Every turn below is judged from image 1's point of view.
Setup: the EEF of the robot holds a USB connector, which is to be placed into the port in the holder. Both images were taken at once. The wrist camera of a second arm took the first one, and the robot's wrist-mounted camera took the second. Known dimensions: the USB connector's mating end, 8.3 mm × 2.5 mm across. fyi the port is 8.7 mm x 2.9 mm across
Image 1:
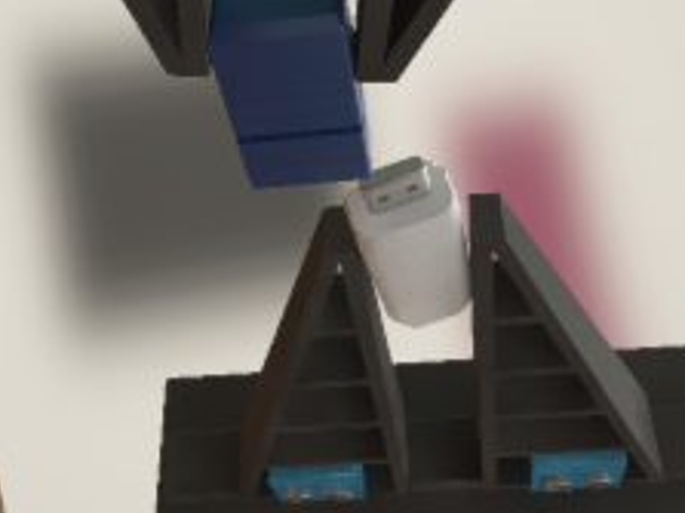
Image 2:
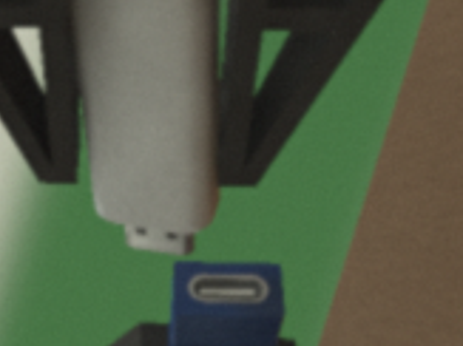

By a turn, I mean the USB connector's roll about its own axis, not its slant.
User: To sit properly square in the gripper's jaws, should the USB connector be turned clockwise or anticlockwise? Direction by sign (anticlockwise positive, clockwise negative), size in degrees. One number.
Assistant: -14

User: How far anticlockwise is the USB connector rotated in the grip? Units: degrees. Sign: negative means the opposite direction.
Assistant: +14
